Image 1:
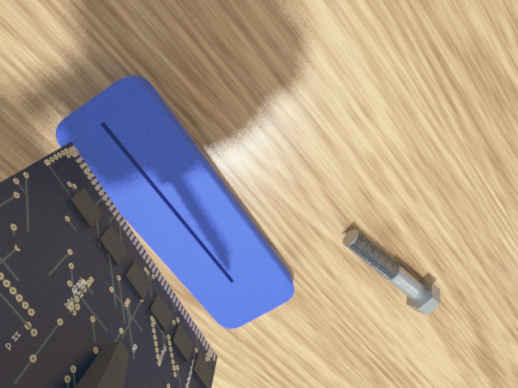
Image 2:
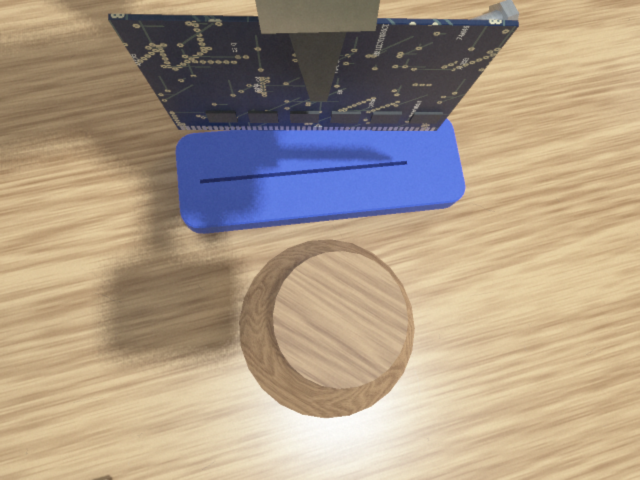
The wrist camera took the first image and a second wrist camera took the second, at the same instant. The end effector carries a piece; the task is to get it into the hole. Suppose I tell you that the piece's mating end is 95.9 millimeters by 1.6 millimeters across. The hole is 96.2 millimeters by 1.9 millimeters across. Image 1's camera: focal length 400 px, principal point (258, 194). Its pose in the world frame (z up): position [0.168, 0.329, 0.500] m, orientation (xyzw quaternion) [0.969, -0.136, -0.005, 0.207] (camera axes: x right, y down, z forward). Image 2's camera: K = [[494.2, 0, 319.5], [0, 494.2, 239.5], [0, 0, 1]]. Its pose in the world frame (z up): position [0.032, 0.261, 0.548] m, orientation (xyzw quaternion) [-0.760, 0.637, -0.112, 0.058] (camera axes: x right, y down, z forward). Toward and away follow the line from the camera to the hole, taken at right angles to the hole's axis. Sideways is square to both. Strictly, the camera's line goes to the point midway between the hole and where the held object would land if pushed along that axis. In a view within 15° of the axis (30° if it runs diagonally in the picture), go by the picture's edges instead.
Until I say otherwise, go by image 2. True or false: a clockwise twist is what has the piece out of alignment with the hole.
True
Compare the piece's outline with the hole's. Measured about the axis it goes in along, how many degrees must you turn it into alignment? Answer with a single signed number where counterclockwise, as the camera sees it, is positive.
+6 degrees
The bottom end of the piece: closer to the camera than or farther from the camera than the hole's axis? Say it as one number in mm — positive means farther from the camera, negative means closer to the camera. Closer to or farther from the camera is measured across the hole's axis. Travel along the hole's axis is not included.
-0.6
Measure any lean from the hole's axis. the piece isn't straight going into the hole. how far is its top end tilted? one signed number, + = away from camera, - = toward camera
-6°
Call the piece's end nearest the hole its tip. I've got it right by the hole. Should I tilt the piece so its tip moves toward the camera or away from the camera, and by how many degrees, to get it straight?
Tip toward the camera, 6°
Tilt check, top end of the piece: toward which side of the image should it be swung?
Right
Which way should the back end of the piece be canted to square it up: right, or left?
It should be canted right.
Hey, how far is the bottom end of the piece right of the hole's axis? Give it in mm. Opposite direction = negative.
-1.9
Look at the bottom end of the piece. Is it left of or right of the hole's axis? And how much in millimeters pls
1.9 mm left
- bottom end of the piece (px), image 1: (151, 261)
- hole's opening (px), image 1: (173, 210)
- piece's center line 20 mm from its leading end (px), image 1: (131, 298)
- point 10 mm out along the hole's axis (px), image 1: (170, 220)
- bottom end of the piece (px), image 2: (309, 128)
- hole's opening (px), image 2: (306, 171)
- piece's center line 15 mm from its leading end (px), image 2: (310, 112)
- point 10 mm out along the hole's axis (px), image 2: (307, 163)
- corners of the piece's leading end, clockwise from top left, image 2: (185, 125), (429, 127), (430, 131), (185, 130)
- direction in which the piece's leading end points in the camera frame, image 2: [-0.05, 0.14, 0.99]
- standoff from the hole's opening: 44.6 mm
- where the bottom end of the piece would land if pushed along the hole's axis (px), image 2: (301, 172)
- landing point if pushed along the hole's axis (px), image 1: (170, 207)
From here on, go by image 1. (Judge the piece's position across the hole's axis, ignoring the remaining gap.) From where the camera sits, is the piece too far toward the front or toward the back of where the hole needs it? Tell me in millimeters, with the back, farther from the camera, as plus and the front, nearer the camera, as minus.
-1.1 mm
